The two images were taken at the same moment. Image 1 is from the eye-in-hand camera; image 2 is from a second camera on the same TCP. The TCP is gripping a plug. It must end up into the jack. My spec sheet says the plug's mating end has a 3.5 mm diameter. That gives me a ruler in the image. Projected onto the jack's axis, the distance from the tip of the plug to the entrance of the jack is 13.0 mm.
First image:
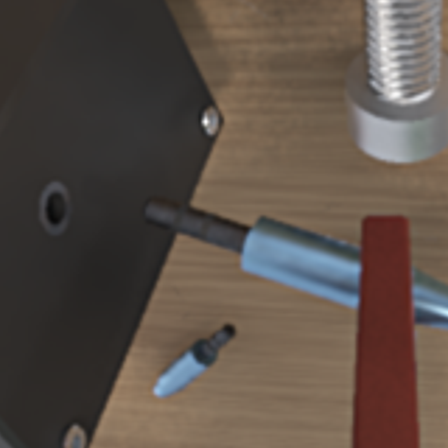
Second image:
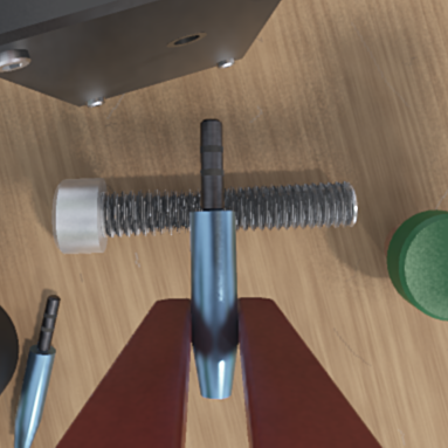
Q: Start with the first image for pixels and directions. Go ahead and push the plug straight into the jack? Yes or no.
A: No. Swing the plug's back end 17.8 deg up in the image and 6.3 deg closer to the camera, pivoting on its leading end. Then guide it straight in.
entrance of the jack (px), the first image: x=55, y=208
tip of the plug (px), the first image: x=148, y=207
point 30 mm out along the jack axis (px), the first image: x=279, y=206
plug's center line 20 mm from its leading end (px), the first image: x=302, y=259
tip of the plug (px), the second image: x=211, y=120
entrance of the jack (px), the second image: x=186, y=39
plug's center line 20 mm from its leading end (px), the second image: x=213, y=253
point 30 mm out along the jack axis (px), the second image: x=243, y=226
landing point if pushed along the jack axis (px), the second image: x=186, y=39
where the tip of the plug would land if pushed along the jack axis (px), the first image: x=55, y=208
